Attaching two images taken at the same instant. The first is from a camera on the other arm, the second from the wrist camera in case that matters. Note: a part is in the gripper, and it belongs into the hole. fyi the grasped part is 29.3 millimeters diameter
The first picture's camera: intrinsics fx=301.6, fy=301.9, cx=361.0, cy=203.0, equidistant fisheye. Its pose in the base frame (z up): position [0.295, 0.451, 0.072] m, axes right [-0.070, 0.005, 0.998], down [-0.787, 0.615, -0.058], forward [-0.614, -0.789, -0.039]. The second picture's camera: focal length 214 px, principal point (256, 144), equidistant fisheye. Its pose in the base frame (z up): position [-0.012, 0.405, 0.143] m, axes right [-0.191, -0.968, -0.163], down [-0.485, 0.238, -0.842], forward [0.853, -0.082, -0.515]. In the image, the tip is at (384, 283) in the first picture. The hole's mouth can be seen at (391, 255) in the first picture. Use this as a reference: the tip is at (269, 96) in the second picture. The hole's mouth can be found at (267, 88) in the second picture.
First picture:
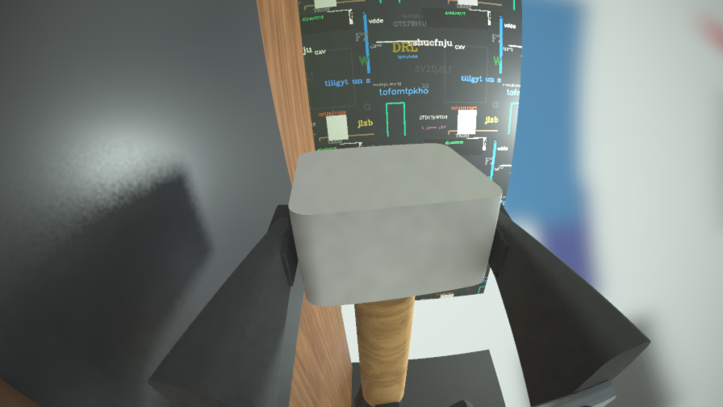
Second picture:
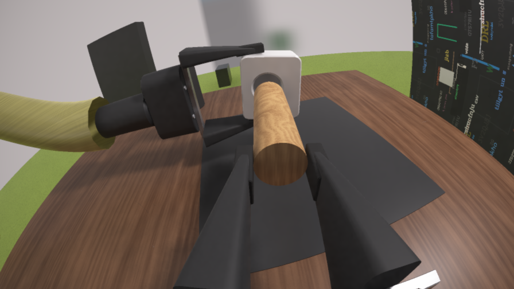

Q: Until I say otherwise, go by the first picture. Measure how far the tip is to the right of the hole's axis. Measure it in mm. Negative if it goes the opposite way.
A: -3
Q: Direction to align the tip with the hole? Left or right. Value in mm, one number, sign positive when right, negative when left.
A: +3
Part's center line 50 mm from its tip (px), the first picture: (383, 346)
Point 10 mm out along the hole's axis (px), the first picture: (391, 273)
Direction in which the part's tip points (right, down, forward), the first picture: [-0.04, -0.89, -0.46]
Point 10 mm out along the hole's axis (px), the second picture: (268, 91)
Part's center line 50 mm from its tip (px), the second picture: (273, 118)
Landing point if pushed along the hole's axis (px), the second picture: (268, 90)
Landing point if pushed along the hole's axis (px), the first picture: (384, 255)
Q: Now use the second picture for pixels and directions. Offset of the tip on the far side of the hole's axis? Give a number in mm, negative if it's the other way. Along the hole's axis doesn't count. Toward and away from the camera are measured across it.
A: +3
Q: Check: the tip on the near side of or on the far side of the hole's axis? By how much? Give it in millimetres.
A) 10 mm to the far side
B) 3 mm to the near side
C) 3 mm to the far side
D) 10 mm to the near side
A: C
